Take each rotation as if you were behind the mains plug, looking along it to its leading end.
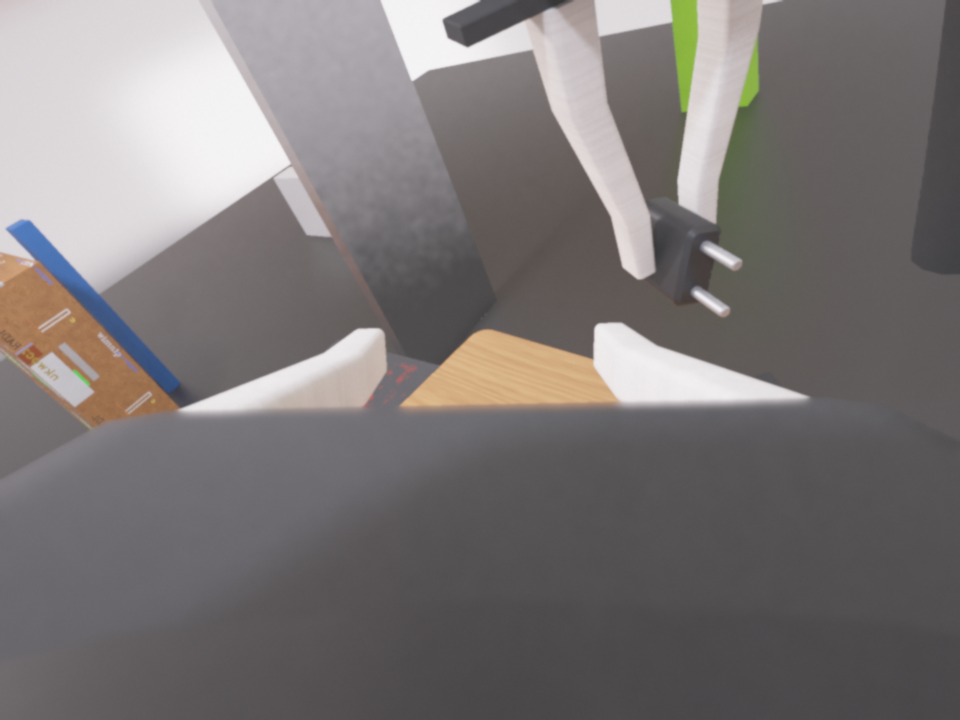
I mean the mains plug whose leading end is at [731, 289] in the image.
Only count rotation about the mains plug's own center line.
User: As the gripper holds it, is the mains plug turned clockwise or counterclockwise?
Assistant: counterclockwise
